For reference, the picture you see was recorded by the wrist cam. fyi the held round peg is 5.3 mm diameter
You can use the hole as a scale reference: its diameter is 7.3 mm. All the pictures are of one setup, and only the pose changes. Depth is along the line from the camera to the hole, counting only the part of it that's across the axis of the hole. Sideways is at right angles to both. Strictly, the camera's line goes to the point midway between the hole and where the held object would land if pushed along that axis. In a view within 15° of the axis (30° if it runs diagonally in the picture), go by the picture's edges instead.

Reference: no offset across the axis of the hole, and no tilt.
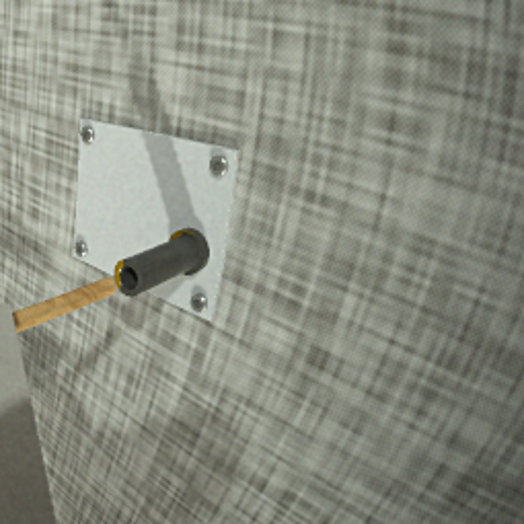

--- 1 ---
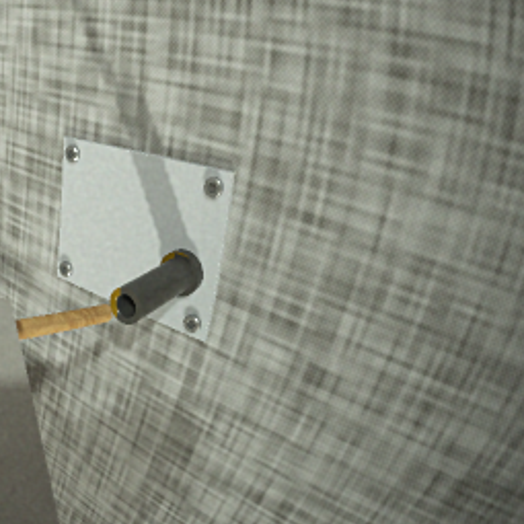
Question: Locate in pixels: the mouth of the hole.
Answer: (125, 306)
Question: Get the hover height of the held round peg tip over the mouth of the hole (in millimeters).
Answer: 3.7 mm

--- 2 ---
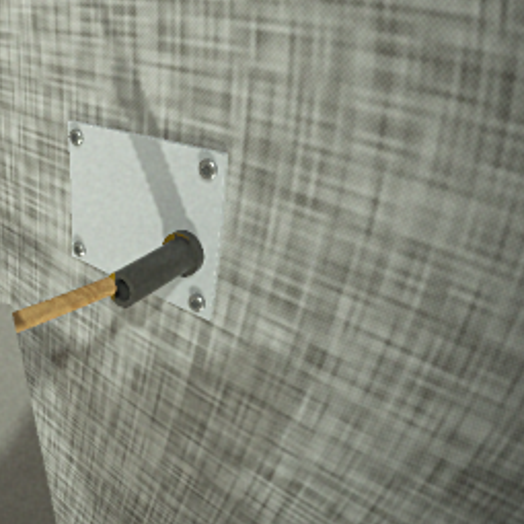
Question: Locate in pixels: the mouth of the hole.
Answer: (120, 290)
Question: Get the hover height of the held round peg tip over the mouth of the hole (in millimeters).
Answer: 5.9 mm

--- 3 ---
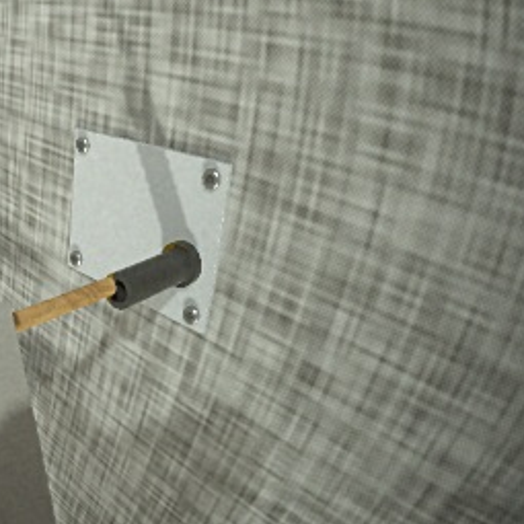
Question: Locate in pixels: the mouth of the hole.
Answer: (117, 291)
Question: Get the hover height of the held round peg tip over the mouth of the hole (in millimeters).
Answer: 5.1 mm

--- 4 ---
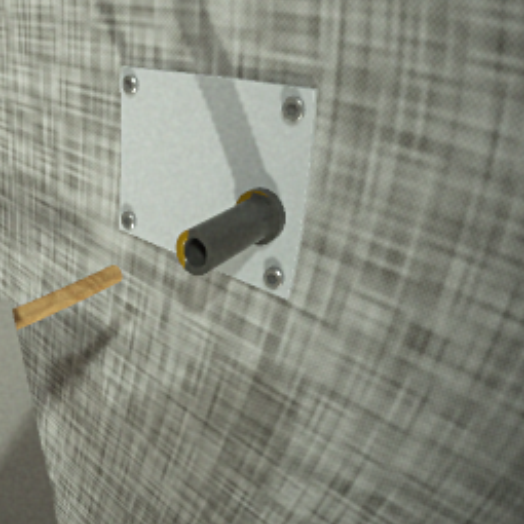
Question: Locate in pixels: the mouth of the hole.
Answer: (194, 252)
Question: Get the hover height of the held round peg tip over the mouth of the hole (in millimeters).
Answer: 1.1 mm

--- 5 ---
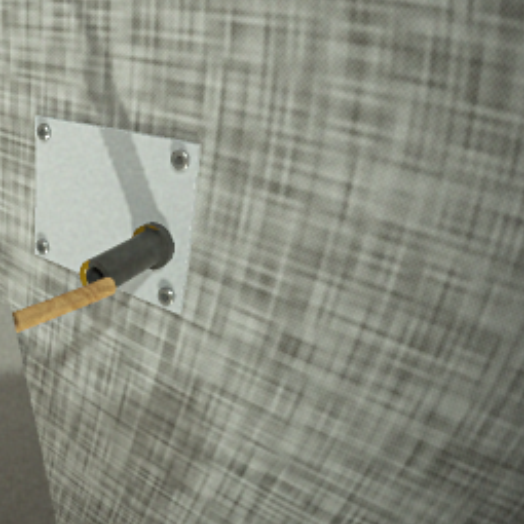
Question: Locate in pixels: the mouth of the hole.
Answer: (94, 278)
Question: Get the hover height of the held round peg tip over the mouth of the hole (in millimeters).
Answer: 0.4 mm

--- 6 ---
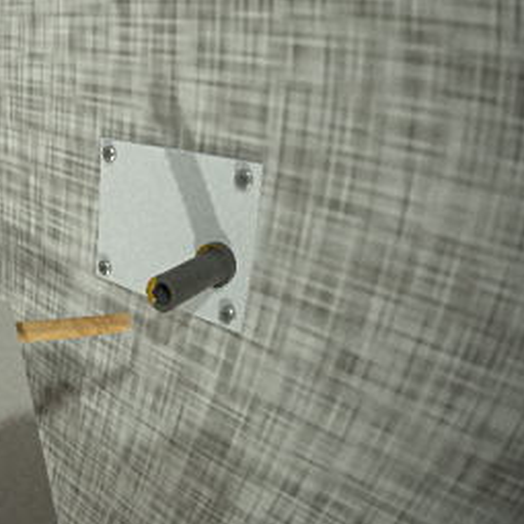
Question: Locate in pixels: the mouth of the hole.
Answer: (160, 294)
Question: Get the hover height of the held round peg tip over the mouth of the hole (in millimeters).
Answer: 18.6 mm

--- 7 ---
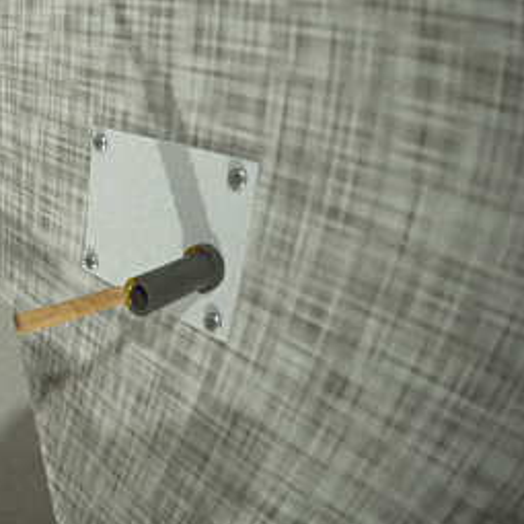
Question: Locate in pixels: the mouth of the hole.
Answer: (137, 297)
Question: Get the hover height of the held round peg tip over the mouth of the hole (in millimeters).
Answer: 3.4 mm
